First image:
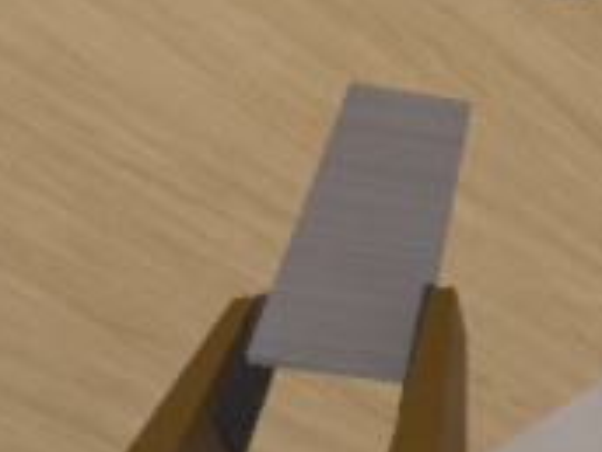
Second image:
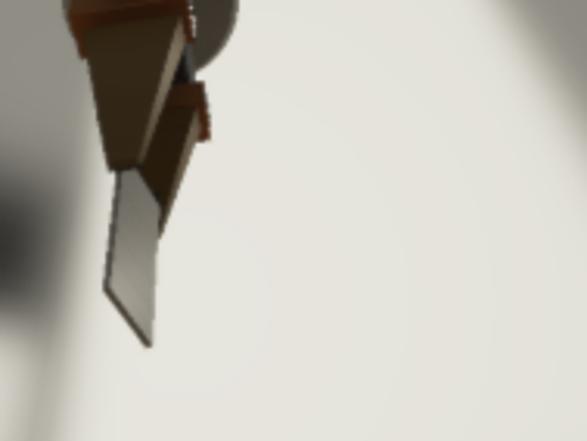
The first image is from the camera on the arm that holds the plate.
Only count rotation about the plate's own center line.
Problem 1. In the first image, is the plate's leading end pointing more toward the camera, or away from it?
Away
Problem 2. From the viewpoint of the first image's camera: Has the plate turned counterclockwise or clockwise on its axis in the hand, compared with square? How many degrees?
Clockwise, 16 deg
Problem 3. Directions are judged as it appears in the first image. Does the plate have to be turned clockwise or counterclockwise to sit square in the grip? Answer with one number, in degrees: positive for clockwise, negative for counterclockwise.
-16
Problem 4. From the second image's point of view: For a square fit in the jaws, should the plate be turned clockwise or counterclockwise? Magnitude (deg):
Clockwise, 16 deg
